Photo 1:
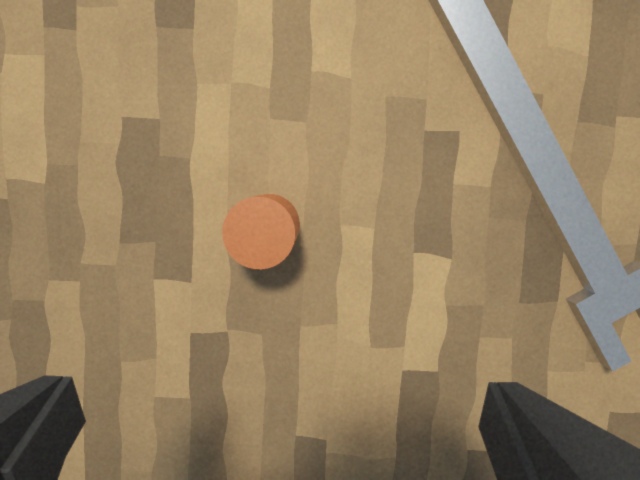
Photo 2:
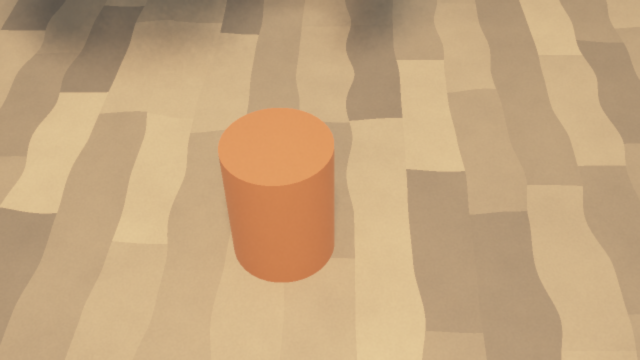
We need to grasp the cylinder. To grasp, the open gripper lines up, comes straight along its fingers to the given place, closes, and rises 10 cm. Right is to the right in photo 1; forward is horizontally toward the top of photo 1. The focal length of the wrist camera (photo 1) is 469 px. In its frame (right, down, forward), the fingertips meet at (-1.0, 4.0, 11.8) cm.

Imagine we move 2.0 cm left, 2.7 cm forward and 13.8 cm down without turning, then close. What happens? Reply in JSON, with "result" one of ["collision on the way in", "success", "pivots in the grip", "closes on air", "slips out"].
{"result": "success"}

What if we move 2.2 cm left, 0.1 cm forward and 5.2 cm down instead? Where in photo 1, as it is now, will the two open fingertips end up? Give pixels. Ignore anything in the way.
(95, 328) and (374, 332)

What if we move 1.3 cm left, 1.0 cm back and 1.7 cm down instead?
(68, 404) and (415, 409)
